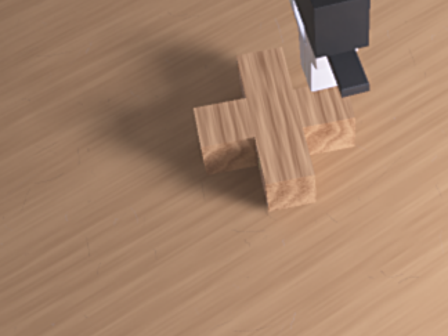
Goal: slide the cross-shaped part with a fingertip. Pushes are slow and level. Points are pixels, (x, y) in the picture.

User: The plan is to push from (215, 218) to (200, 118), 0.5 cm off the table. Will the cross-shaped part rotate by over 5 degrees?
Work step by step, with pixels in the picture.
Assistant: In the picture, it goes mostly up.
The center of mass is at (275, 127). Projected to the push's height, it's at (276, 137).
The push's line passes left of the center of mass.
Pushing up, left of the center of mass, turns it clockwise.
Answer: Yes
